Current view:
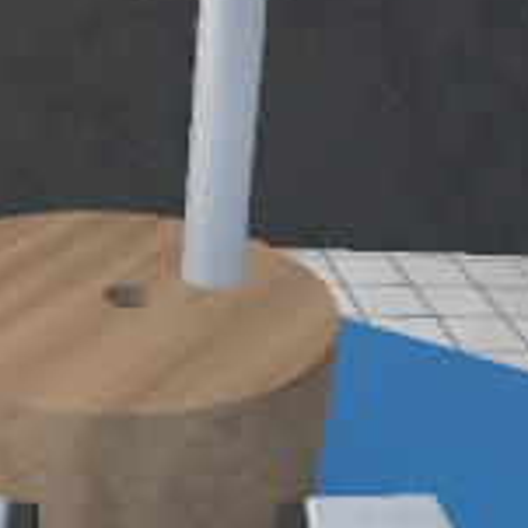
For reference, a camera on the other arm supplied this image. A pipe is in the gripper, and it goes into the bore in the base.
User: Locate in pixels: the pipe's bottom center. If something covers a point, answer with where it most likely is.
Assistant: (211, 276)
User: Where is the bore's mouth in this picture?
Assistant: (132, 296)
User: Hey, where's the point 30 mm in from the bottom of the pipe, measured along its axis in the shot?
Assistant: (229, 43)
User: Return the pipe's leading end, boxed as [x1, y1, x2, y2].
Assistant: [181, 265, 241, 289]
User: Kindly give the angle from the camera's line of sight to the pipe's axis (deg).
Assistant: 67°
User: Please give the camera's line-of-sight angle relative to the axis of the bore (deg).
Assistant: 66°
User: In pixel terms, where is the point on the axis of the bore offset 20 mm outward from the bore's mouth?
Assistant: (138, 157)
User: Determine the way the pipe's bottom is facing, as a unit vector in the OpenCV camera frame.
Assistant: [-0.05, 0.89, 0.46]
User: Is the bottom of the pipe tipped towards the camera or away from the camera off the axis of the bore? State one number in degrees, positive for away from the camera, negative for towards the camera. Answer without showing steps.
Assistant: 0
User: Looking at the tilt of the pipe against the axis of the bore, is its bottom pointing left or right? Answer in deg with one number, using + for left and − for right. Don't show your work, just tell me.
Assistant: 0
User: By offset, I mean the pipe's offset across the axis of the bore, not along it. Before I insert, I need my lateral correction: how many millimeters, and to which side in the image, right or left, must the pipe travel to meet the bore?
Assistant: 10.3 mm, left
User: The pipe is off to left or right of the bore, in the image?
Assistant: Right
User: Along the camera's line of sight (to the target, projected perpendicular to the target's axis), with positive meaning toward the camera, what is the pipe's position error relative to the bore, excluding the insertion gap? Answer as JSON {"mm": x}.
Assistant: {"mm": 9.0}
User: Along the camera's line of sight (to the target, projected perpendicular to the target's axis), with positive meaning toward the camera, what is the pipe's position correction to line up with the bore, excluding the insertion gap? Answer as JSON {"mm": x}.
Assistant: {"mm": -9.0}
